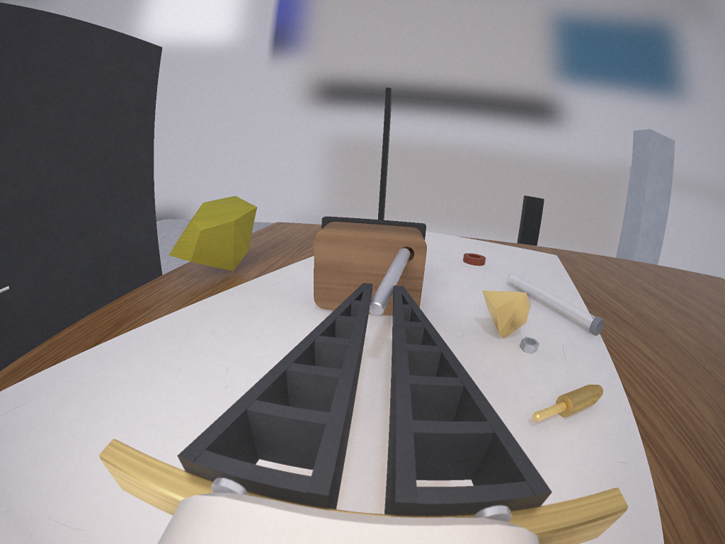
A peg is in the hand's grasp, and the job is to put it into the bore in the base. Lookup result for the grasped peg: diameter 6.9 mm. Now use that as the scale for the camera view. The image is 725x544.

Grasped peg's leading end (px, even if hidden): [404, 253]
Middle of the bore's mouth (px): [406, 254]
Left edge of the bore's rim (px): [398, 254]
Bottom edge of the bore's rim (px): [406, 261]
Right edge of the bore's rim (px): [414, 254]
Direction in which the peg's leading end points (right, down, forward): [0.32, -0.45, 0.83]
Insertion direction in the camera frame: [0.09, -0.31, 0.94]
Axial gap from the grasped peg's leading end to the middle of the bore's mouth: 3 mm
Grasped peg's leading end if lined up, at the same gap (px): [406, 255]
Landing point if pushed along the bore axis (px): [404, 251]

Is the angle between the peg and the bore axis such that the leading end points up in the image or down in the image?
Up

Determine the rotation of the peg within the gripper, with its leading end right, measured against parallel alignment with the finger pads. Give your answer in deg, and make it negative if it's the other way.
13

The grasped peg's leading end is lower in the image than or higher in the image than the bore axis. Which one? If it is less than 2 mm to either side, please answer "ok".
ok

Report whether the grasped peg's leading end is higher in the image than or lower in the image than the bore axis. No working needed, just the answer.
Higher

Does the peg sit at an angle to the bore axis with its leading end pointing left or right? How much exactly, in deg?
Right, 13°
